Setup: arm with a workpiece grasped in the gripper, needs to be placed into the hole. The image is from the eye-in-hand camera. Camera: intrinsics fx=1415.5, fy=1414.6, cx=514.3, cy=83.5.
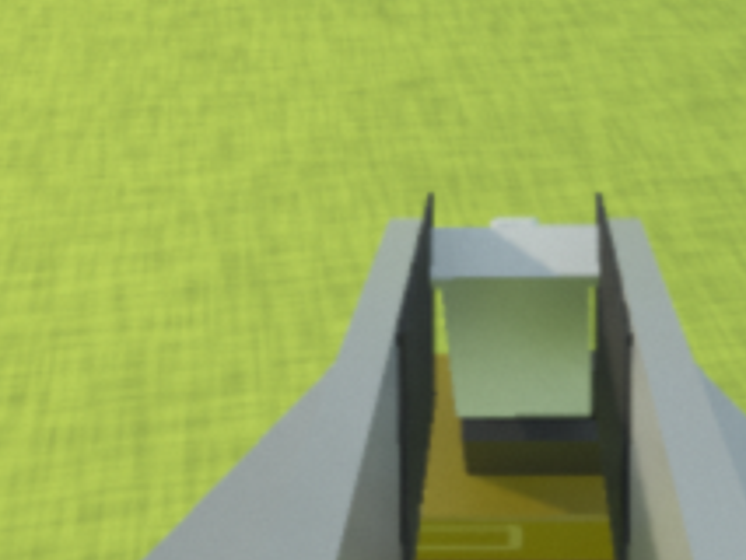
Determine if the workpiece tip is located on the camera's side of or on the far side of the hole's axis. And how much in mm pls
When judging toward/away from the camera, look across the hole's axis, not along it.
1 mm to the camera's side

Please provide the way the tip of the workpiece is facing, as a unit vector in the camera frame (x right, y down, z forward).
[0.03, 0.66, 0.75]

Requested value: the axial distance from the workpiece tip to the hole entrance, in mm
3

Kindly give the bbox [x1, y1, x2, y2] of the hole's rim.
[483, 370, 616, 419]

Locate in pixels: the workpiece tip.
(523, 395)

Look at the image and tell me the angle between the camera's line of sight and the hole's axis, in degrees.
21

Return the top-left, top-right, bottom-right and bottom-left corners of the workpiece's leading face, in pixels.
(458, 374), (587, 373), (589, 415), (457, 417)

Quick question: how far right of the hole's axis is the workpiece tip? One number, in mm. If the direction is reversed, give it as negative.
-3

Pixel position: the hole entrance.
(549, 395)

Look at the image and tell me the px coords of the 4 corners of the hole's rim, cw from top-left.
(483, 371), (614, 370), (616, 419), (483, 419)

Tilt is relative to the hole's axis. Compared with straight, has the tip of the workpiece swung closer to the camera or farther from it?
closer

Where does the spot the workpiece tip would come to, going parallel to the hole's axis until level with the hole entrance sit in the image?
(523, 403)

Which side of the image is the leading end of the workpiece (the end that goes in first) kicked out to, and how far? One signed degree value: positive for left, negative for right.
-2°

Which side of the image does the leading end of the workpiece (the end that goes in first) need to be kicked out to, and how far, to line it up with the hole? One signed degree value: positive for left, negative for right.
2°

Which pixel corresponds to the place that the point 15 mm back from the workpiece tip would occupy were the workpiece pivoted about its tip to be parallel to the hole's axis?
(522, 343)
